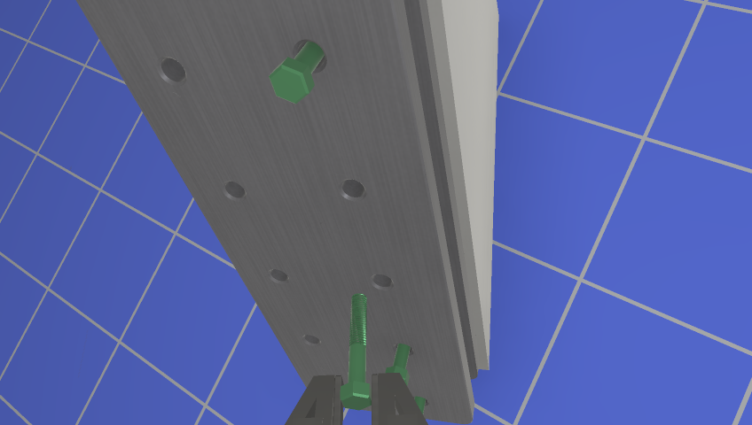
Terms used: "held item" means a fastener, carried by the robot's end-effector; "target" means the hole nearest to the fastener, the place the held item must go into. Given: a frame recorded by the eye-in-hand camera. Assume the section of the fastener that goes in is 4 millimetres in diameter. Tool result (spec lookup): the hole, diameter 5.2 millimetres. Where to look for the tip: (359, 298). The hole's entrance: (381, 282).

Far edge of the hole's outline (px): (379, 288)
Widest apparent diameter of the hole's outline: 20 px
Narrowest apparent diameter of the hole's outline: 12 px
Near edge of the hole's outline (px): (383, 276)
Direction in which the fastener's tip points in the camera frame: [0.00, -0.66, 0.75]

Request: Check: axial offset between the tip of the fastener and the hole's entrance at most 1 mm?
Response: No
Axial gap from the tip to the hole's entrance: 6.5 mm
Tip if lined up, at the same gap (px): (375, 302)
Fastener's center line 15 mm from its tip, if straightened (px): (341, 349)
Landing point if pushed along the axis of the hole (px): (365, 278)

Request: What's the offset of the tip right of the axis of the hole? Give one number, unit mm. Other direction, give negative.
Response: -4.3

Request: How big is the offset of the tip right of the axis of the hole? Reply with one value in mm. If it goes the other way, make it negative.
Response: -4.3

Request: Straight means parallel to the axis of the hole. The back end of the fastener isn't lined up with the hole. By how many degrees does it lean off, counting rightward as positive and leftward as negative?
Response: +13.4°

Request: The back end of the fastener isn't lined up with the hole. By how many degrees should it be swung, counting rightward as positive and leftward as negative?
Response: -13.4°

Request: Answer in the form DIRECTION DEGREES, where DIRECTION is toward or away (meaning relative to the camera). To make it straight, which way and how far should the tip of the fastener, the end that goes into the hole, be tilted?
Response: toward 5.7

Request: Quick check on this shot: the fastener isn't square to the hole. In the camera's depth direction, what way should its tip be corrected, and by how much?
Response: Toward the camera, 5.7°
